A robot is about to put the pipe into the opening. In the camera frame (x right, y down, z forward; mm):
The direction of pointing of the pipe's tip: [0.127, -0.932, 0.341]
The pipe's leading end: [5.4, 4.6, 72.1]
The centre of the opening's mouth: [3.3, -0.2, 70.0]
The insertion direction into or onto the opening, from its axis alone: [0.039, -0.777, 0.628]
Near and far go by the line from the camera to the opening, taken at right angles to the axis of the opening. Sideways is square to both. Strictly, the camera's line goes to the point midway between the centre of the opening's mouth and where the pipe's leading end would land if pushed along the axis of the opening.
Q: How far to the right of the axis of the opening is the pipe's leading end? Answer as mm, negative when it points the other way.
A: 2.0
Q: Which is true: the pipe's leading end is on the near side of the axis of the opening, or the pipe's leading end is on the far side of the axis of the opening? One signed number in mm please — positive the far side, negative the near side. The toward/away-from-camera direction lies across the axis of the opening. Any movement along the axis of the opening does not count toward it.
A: 4.7
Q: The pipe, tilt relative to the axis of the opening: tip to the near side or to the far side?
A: near side
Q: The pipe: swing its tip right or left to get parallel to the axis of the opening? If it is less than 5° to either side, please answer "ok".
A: left
